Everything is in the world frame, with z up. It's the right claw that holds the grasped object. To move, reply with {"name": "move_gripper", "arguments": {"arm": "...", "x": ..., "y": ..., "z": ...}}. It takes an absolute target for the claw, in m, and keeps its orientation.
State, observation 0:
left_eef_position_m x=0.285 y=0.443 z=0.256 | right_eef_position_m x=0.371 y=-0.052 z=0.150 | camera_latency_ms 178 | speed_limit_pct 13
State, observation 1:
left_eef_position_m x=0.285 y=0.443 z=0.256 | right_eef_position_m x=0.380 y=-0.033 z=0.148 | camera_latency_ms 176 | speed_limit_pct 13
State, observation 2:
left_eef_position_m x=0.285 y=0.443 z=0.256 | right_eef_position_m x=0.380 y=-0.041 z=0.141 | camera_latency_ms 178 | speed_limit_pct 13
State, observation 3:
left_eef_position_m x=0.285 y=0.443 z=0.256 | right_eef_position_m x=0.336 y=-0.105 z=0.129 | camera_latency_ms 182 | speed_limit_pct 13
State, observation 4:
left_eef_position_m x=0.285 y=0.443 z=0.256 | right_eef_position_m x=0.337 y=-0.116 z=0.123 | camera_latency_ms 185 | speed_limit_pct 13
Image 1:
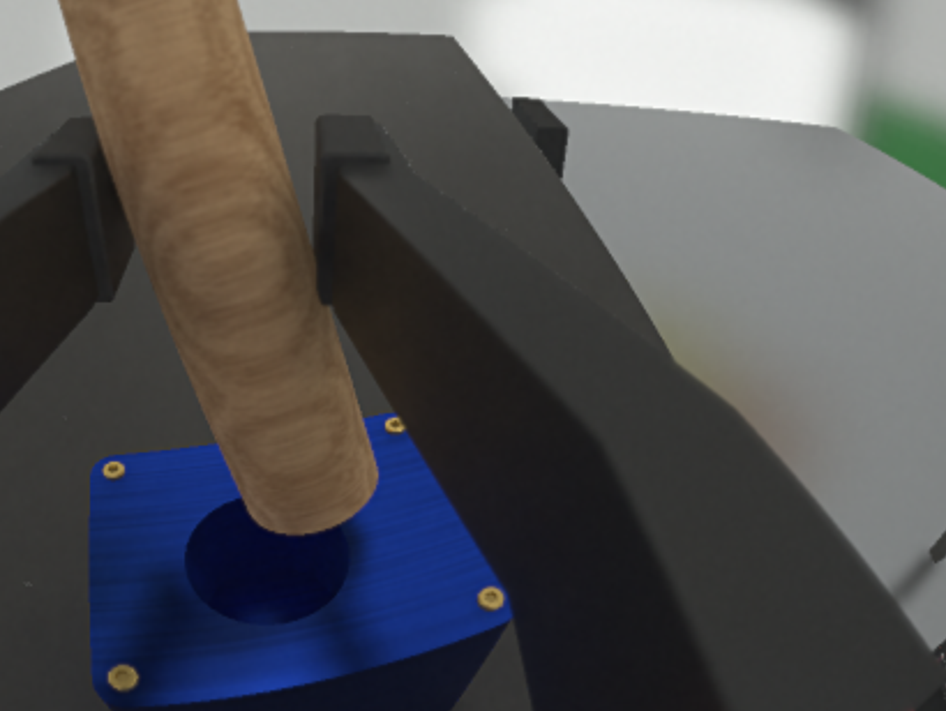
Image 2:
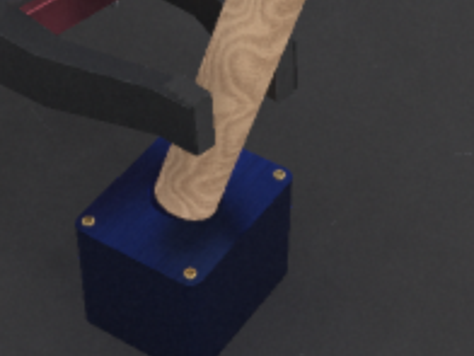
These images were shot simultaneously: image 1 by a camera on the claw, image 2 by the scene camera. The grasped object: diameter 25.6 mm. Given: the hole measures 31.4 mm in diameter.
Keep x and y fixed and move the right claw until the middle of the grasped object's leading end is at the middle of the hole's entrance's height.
{"name": "move_gripper", "arguments": {"arm": "right", "x": 0.337, "y": -0.116, "z": 0.113}}
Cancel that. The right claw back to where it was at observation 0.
{"name": "move_gripper", "arguments": {"arm": "right", "x": 0.371, "y": -0.052, "z": 0.150}}
